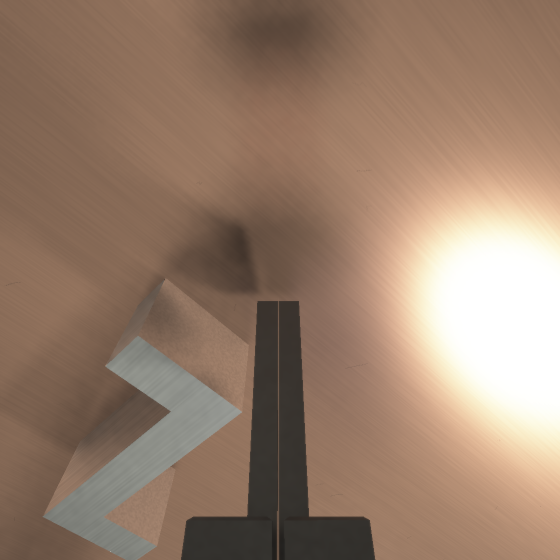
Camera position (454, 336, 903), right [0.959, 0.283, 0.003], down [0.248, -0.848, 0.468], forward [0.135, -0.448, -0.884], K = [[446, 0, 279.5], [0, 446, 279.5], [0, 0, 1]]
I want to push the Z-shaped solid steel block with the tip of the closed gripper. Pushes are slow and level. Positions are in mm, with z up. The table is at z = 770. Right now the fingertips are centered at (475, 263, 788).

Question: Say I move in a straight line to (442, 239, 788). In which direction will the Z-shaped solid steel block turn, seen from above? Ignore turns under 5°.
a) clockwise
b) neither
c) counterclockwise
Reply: c
